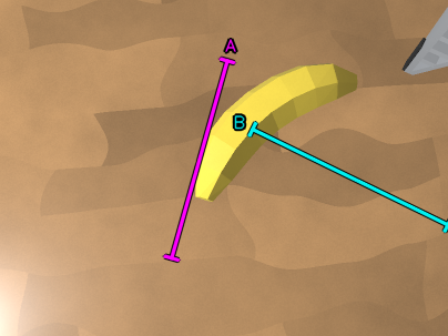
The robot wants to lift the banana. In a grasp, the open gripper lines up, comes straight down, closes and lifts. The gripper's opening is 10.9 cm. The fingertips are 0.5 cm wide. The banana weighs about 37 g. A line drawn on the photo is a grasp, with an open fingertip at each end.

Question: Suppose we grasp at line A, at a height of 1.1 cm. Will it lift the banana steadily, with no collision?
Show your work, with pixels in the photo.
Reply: Open fingertips: (171, 258) and (227, 60)
Way in: clear.
The fingers overlap it by 0.6 cm from their tips.
They only catch its edge, so the first finger pushes it aside.
Answer: No
